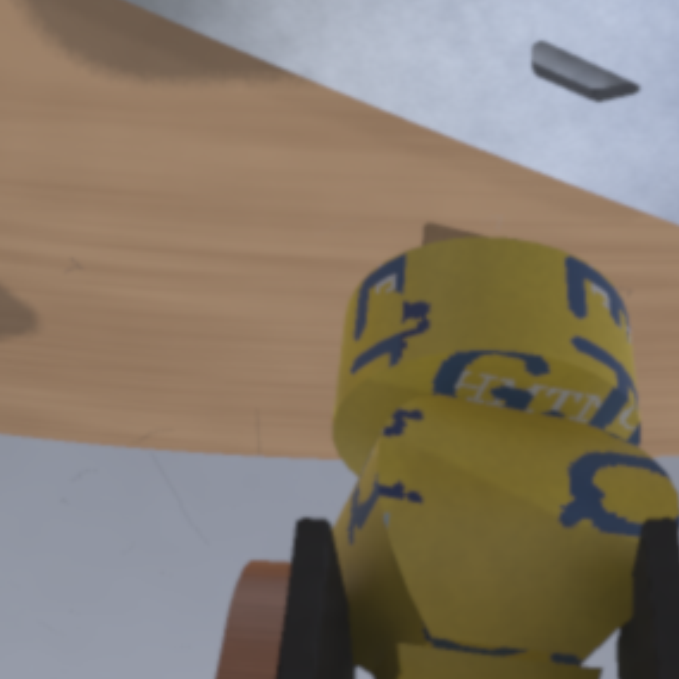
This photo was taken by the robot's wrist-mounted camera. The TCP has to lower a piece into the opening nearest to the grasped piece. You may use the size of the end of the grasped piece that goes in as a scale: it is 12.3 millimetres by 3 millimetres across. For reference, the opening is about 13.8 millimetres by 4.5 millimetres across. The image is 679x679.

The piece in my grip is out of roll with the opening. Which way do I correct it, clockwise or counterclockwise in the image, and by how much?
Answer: Clockwise, by 17°.
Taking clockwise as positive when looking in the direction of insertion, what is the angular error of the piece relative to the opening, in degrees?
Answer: -17°
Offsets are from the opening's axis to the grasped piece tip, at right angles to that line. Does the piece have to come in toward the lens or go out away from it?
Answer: out
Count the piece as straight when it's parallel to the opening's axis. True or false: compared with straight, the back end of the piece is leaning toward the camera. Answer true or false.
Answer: true
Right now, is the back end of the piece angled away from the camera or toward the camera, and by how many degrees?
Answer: Toward the camera, 11 degrees
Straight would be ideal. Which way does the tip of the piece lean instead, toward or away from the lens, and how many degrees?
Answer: Away from the lens, 11°
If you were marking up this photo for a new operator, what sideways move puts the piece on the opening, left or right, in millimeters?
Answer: Right, 10.4 mm
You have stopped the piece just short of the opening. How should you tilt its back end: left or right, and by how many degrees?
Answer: Right, 3°
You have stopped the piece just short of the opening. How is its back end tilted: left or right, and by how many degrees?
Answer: Left, 3°
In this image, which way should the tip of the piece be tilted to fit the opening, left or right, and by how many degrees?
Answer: Left, 3 degrees
